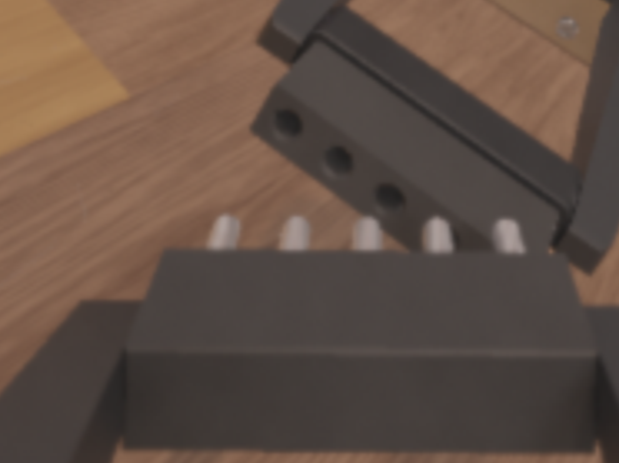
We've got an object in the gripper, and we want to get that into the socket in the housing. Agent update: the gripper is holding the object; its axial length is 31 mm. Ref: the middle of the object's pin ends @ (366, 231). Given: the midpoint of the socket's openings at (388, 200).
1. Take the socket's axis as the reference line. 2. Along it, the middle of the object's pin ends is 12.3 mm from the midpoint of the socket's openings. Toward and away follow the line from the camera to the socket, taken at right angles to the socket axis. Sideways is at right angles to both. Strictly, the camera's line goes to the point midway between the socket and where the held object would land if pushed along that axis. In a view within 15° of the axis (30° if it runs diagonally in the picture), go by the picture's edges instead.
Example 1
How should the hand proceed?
Tilt the object's rear end 13.6° to the left and 15.5° away from the viewer, pivoting on its leading end. Roll it 28.5° clockwise, as seen from its rear end. Shift the object 3.9 mm away from the viewer. Then push it straight in.
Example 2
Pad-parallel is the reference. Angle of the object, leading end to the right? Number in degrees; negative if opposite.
0.0
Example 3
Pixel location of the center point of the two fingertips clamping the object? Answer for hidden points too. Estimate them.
(363, 324)
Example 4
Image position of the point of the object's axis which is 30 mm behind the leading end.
(361, 398)
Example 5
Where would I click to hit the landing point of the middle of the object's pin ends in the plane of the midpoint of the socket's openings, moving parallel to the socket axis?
(400, 175)
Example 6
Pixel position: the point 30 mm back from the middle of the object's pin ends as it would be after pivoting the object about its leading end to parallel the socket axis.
(248, 424)
